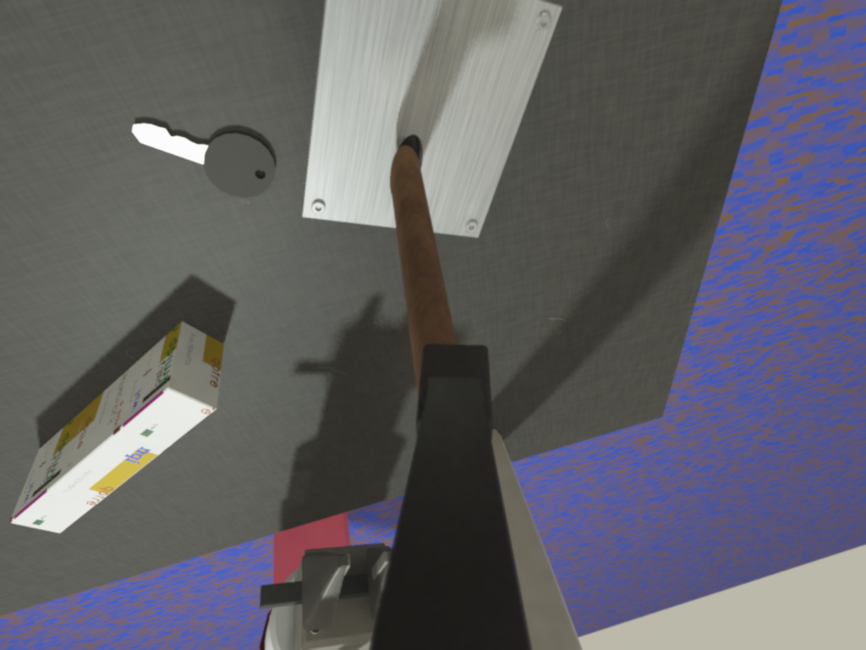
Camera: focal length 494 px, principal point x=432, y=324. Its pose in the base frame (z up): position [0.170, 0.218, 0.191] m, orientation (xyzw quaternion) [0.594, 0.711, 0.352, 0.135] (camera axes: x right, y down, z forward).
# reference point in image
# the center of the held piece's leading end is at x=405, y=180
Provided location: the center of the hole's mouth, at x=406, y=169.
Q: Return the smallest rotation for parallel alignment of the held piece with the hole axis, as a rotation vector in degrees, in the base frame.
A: [-4, -8, 0]
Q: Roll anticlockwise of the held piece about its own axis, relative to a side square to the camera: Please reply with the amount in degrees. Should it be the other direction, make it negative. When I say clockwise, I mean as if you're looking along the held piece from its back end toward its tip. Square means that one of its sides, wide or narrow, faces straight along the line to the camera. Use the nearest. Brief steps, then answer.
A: Across its tip, its midline runs from x=390, y=181 to x=421, y=179
Square to the camera, that would run from x=390, y=182 to x=421, y=177
So it's rolled about 8° clockwise
=> -8
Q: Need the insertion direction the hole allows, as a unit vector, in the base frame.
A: [0.00, 0.00, -1.00]
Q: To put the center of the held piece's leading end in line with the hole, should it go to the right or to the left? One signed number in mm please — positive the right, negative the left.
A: 1.6
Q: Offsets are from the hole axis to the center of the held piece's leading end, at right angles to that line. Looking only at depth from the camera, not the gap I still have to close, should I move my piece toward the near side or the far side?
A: Toward the far side.
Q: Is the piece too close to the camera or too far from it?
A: Too close
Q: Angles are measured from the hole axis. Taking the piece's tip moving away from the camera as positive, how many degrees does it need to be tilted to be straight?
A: 4°
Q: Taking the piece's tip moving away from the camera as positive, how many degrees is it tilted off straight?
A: -4°
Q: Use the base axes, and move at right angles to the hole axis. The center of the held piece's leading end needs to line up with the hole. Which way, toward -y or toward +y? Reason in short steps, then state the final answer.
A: Move to the right ≈ 1.6 mm, along [-0.57, 0.82, 0.00]
Move away from the viewer ≈ 4.0 mm, along [0.82, 0.57, 0.00]
y: 1.6 × 0.82 + 4.0 × 0.57 = 3.6 mm
=> +y
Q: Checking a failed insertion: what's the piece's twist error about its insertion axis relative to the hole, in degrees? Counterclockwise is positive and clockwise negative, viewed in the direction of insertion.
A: 15°
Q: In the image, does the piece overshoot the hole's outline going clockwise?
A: No.
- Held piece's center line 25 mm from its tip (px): x=413, y=225
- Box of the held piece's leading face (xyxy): [390, 146, 421, 210]
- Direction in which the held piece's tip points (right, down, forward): [-0.13, -0.75, 0.65]
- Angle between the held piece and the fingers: 16°
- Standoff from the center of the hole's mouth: 15.0 mm
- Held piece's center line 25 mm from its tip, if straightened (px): x=420, y=216
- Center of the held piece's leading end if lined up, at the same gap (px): x=414, y=188
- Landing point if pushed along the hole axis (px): x=398, y=161
